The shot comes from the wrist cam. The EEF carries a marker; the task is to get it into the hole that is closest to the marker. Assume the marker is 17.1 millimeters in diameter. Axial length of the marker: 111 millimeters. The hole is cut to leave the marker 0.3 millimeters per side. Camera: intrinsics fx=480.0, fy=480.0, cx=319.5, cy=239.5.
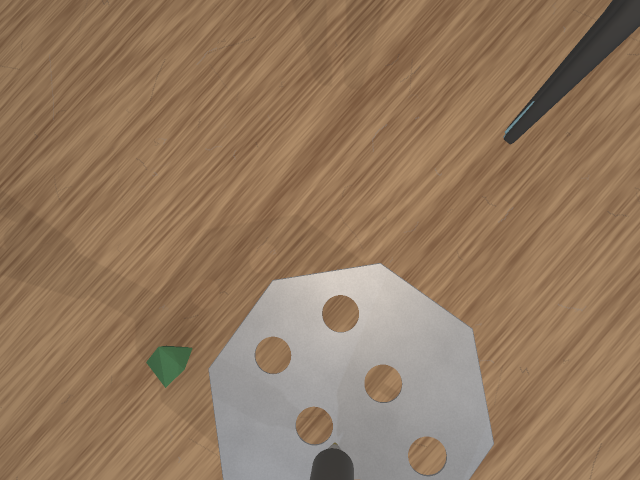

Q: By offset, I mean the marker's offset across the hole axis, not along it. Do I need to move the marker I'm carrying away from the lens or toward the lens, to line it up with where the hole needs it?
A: I need to move it toward the lens.

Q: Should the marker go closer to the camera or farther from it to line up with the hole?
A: Closer

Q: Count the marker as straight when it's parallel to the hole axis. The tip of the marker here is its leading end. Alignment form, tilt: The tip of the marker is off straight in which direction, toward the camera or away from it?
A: The tip is off straight by 5° toward the camera.

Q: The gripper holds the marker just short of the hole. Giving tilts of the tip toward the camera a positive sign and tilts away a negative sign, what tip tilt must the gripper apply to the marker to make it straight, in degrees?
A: -5°

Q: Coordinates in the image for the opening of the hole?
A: (314, 426)

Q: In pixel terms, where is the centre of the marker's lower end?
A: (335, 444)

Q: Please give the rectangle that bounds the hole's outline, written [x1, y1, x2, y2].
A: [295, 406, 332, 445]

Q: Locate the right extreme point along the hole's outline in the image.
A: (332, 429)

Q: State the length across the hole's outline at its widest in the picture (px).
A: 39 px

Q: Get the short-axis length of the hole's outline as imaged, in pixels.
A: 37 px

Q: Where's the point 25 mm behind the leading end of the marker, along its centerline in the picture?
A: (332, 470)

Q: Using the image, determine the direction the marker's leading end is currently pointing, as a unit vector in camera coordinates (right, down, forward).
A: [0.07, -0.01, 1.00]

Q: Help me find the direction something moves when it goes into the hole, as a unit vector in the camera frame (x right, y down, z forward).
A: [0.07, 0.09, 0.99]

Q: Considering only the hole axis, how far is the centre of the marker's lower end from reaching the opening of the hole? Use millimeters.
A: 3.8 mm

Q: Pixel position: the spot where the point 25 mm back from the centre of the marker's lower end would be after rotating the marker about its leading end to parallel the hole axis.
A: (333, 465)

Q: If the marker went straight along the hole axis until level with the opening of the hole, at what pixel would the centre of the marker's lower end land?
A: (335, 441)

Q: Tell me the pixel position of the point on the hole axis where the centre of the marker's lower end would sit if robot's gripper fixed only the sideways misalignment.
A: (313, 428)
